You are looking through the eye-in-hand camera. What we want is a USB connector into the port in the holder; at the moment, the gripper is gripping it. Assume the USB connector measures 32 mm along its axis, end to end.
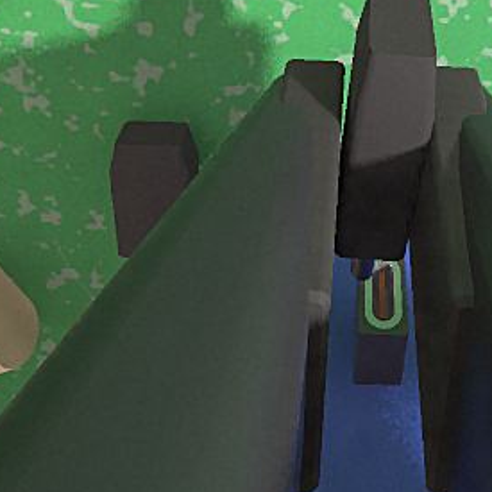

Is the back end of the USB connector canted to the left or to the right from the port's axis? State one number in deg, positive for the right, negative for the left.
+3

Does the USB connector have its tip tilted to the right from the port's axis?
No

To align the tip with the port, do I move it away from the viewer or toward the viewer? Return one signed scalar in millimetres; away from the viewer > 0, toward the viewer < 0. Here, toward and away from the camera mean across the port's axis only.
+7

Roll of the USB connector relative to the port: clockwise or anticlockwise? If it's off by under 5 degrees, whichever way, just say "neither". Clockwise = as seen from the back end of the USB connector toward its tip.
neither

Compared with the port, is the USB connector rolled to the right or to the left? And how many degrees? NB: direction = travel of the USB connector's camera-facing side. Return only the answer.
0 degrees

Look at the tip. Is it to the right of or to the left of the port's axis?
Left

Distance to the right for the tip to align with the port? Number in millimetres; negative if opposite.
+3

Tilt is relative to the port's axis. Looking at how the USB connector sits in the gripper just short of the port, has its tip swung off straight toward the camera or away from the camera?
Its tip has swung 5° away from the camera.
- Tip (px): x=362, y=248
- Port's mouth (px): x=382, y=290
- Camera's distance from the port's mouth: 10.1 cm

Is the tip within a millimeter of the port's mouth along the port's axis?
No
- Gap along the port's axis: 15 mm
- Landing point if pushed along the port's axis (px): x=352, y=336
